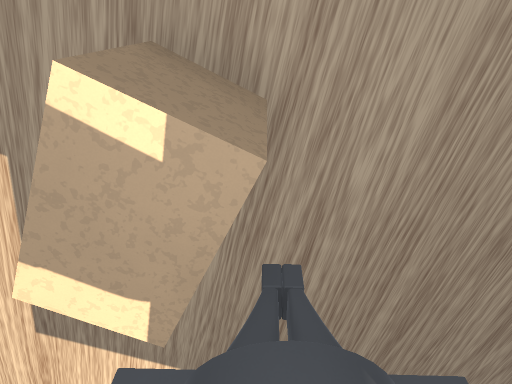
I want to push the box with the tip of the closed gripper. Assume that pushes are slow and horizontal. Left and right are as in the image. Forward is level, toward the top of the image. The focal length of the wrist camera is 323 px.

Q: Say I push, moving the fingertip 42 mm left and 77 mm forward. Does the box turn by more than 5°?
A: Yes
